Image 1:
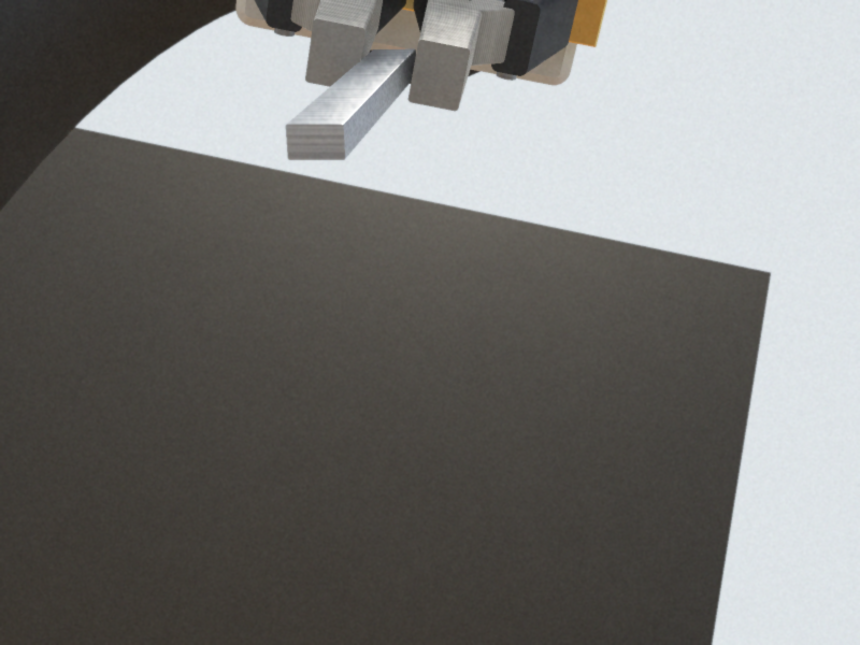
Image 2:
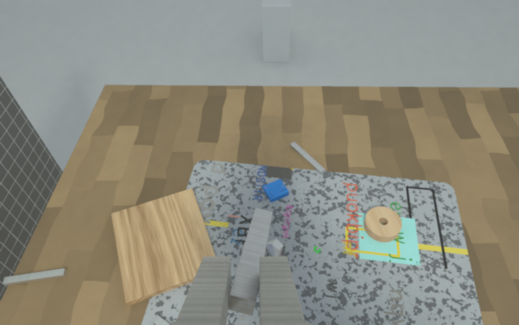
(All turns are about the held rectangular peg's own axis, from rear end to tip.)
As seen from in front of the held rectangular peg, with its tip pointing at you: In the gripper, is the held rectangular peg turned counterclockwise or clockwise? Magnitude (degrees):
Counterclockwise, 12°
